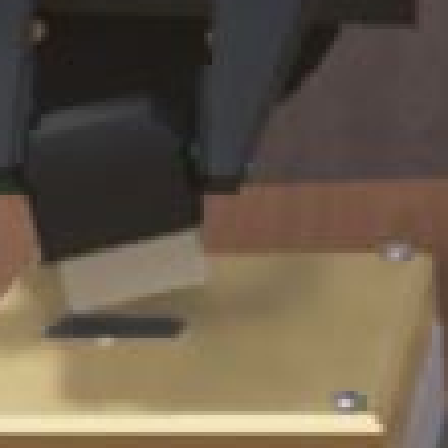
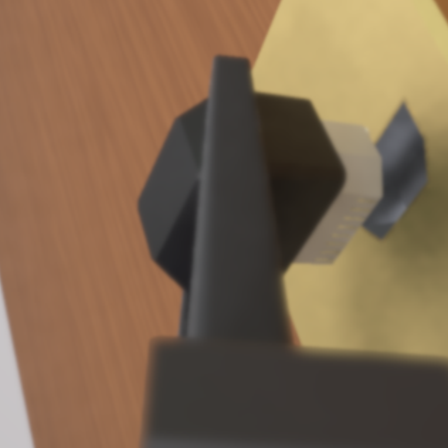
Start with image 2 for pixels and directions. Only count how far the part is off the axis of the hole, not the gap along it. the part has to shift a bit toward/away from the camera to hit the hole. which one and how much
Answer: toward, 3 mm
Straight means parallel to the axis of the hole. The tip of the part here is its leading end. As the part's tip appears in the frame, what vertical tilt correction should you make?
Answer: Tip tilted up
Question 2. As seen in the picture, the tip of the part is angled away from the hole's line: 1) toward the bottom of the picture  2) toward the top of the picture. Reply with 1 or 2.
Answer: 1
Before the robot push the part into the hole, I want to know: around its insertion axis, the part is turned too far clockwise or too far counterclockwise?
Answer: Too far counterclockwise
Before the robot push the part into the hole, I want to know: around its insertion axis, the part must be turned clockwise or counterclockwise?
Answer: Clockwise
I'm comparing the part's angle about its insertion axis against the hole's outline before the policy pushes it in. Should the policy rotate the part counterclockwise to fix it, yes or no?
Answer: No.
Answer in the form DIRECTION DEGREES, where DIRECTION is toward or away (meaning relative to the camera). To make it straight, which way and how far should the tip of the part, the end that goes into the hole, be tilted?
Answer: toward 6
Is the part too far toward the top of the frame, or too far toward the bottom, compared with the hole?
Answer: Too far toward the bottom
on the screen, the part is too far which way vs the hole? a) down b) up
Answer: a
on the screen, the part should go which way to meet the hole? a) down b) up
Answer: b
